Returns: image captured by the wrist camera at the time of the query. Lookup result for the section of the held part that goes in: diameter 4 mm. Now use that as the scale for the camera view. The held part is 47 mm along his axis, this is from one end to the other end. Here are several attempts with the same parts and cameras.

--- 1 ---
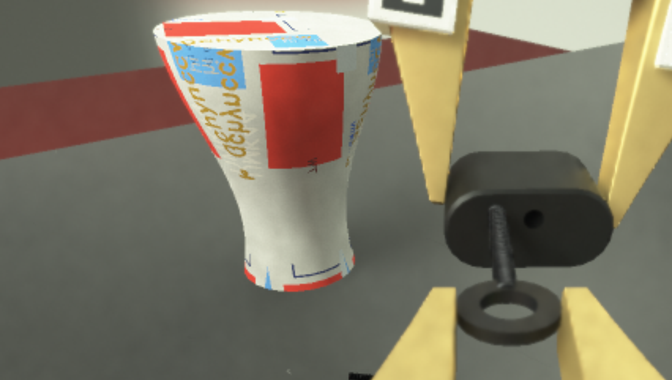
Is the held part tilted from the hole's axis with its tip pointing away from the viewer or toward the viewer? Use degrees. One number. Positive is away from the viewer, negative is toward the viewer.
2

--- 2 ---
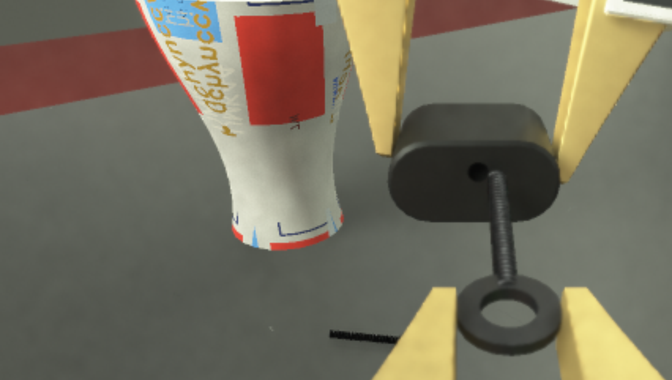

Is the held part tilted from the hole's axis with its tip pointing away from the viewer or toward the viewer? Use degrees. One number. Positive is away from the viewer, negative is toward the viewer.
-7

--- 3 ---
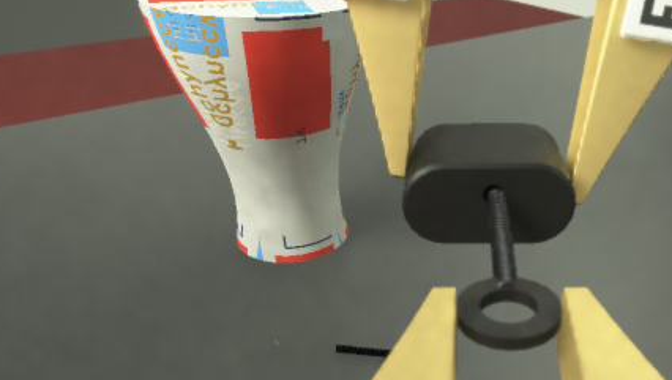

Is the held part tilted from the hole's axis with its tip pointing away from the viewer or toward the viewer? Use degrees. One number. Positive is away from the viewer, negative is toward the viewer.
-1

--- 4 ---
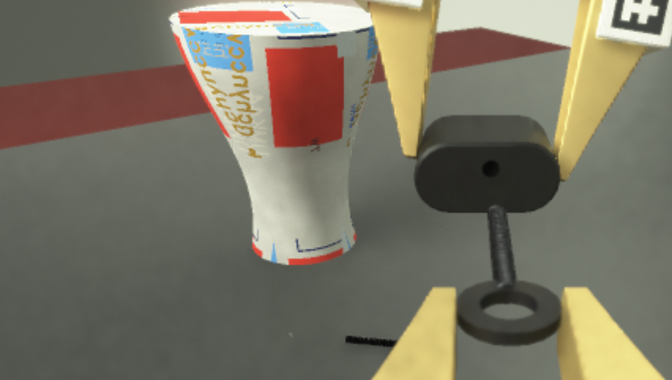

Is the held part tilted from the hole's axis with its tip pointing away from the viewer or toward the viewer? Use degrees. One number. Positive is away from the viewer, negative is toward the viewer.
2

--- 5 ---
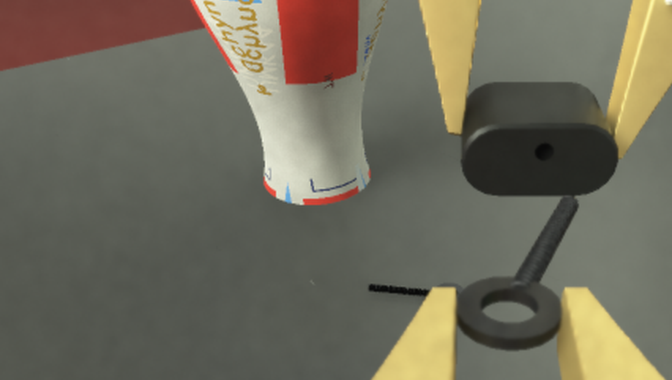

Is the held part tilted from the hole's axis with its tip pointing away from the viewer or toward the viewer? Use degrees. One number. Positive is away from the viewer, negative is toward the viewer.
12

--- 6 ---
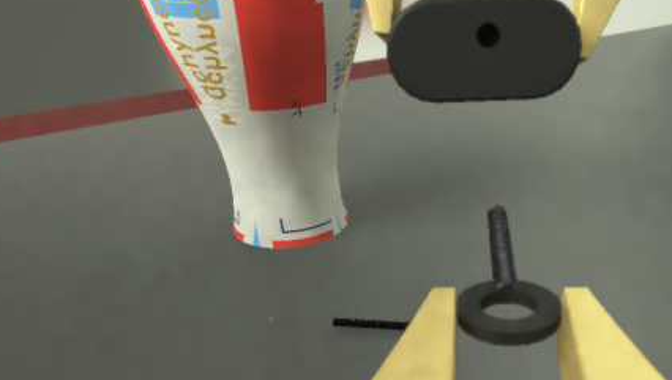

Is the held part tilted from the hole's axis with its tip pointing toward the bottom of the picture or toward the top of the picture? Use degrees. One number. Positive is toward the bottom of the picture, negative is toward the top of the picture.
0

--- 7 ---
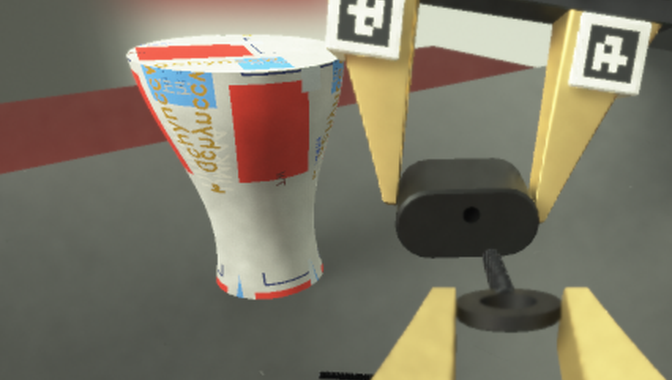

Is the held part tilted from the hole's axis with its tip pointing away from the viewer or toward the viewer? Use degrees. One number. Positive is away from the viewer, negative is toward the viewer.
15

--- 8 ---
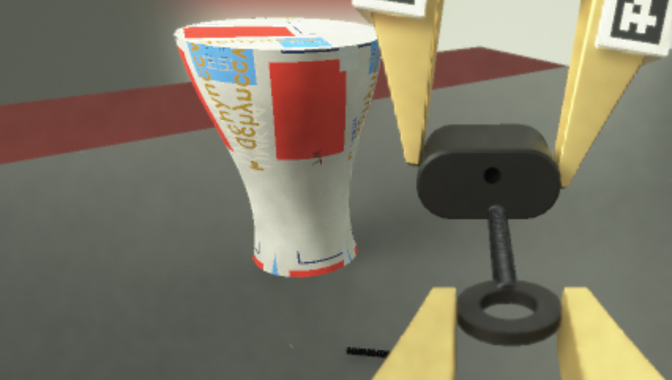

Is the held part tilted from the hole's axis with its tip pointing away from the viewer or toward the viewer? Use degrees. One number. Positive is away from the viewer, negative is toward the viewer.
0
